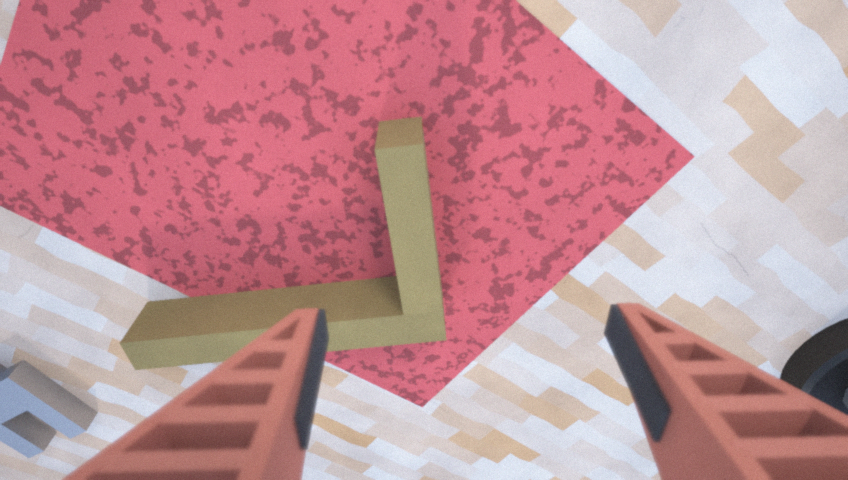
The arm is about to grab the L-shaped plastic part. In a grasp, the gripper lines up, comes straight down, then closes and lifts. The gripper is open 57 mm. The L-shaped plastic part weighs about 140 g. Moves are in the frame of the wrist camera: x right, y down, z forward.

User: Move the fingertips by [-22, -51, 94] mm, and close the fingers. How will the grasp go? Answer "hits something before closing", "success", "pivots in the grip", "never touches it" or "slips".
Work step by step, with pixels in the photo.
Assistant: Open fingertips: [314, 152] and [462, 150]
Their height above the table: 39 mm
Way in: clear.
Between the pads: nothing. They close 6 mm short of it.
Answer: never touches it

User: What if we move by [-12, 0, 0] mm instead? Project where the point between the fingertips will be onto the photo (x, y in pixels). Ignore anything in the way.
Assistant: [409, 320]

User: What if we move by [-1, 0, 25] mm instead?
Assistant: [457, 305]

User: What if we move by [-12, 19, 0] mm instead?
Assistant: [411, 413]

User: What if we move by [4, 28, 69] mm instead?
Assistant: [462, 372]

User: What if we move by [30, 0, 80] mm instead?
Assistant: [532, 285]

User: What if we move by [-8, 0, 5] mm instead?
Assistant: [428, 316]

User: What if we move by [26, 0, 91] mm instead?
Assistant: [514, 283]
